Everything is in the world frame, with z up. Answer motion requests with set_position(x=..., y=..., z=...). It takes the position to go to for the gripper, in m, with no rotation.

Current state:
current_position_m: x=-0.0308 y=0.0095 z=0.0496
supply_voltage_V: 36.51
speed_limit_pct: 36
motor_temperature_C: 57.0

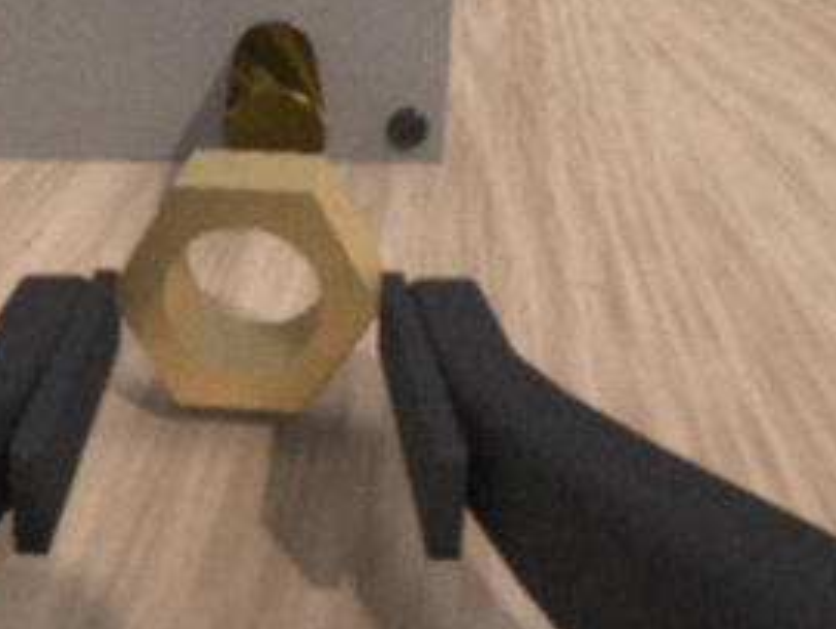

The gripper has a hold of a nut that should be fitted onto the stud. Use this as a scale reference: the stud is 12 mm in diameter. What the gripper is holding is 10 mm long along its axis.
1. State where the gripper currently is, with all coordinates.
x=-0.0308 y=0.0095 z=0.0496
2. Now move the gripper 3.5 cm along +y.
set_position(x=-0.0308, y=0.0445, z=0.0496)
